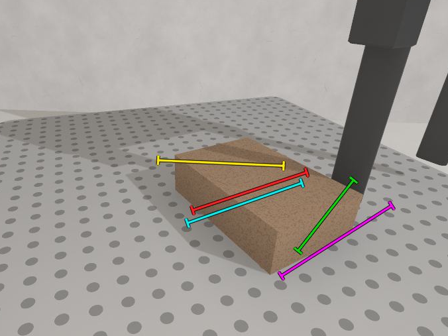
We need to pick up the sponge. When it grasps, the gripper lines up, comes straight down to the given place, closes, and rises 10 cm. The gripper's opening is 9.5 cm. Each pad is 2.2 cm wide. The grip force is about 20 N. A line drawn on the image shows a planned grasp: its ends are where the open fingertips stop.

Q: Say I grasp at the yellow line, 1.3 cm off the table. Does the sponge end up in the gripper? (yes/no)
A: no
